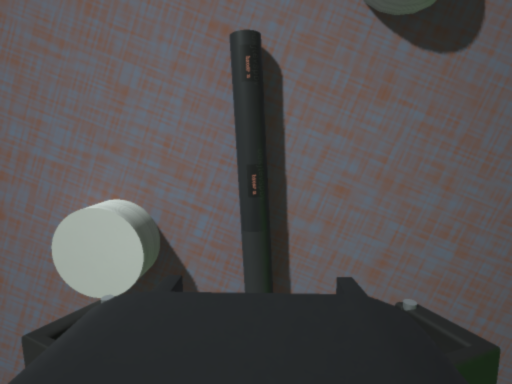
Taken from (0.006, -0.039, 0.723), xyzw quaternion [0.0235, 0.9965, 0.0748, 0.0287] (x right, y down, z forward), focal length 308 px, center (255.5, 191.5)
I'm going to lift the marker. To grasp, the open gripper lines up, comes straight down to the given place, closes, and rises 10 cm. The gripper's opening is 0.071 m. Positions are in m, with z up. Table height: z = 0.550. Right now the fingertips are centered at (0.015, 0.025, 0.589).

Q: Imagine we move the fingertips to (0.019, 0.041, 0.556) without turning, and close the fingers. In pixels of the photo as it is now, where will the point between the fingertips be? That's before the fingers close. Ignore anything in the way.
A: (256, 288)

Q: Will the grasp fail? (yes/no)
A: no
